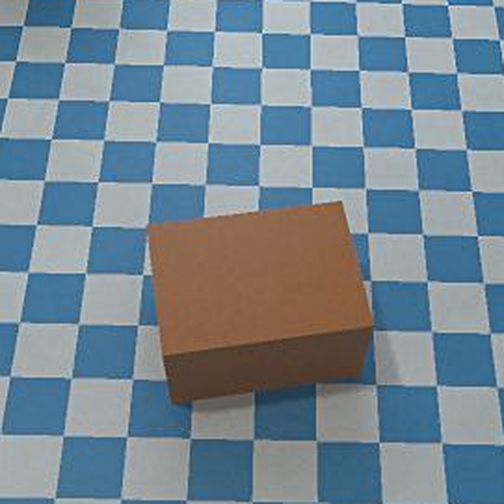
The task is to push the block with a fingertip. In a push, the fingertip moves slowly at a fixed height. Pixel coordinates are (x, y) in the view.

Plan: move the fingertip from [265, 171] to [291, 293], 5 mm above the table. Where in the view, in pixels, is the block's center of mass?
[256, 302]

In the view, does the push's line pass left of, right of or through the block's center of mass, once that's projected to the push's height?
Right of it

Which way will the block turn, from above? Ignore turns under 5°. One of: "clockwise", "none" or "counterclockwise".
clockwise
